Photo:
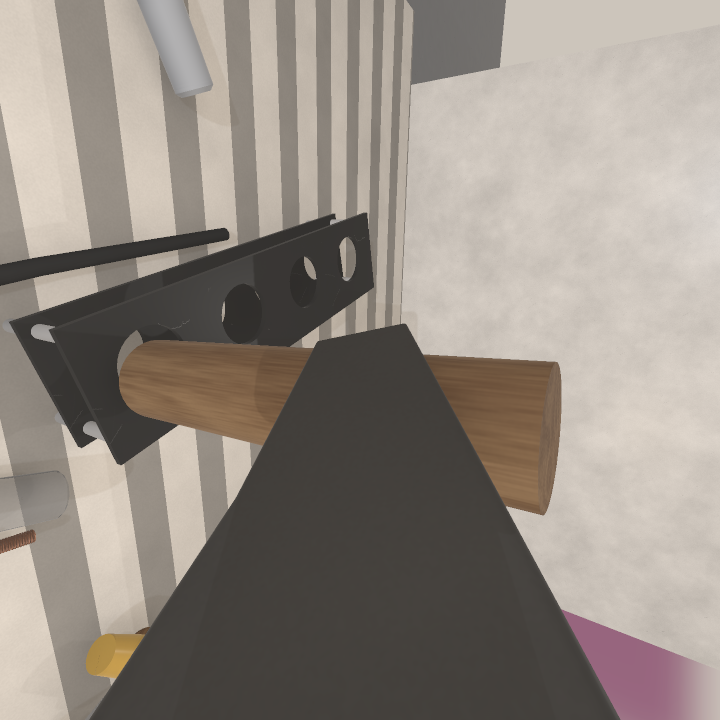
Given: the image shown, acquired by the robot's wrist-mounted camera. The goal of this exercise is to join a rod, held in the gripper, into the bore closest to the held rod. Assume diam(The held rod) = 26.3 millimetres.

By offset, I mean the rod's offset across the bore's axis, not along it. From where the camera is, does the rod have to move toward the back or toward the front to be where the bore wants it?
back
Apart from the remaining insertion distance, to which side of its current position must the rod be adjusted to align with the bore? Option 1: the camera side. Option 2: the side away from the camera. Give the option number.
2
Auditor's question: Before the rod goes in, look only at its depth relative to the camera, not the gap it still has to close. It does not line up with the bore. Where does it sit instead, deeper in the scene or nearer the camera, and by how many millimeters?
Nearer the camera, 3 mm
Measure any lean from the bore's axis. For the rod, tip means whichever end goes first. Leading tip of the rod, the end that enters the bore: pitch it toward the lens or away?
Toward the lens
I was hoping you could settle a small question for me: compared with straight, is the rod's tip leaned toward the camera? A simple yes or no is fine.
No
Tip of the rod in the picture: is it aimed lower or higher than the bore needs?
lower
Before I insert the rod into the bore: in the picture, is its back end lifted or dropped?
Lifted
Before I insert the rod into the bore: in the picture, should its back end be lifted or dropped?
Dropped
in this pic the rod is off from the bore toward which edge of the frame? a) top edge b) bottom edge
b
